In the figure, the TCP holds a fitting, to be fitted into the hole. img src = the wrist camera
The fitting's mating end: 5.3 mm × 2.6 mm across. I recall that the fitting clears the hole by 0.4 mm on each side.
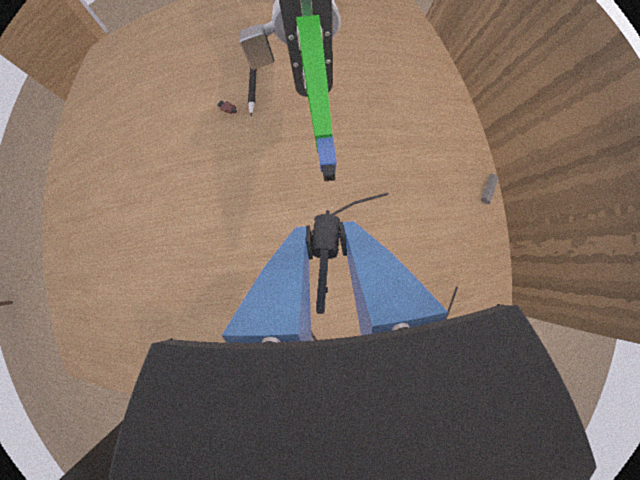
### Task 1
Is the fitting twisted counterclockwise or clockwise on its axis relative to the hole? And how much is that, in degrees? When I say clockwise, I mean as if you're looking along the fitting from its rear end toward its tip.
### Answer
Hard to tell from this view: somewhere between 7 degrees clockwise and 46 degrees counterclockwise. I'd look again from closer, or from another side.
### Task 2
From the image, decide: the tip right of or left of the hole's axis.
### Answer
left
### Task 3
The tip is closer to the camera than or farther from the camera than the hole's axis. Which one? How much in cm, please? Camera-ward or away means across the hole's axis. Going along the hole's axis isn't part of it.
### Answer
closer, 0.1 cm
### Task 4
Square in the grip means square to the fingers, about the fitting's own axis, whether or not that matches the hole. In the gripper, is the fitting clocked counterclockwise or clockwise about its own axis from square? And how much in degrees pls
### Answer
Unclear from this view: somewhere between 11 degrees clockwise and 42 degrees counterclockwise. A closer look or another angle would help.
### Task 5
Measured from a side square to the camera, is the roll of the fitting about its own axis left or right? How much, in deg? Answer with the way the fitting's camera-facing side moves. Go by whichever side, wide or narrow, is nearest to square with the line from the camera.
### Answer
Can't tell exactly from this view: probably between 26 degrees left and 27 degrees right. I'd look again from closer, or from another side.
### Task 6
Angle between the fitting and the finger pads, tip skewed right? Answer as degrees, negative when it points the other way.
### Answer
9
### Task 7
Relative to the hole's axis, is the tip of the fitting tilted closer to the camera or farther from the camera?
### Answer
farther
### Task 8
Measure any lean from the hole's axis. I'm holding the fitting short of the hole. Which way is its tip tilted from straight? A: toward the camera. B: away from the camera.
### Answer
B
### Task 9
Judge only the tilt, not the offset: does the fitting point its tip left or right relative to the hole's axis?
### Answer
right
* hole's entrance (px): (329,178)
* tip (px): (327,212)
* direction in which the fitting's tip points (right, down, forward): [0.08, -0.89, 0.44]
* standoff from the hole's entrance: 2.2 cm
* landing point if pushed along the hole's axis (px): (323,178)
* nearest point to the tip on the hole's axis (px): (333,212)
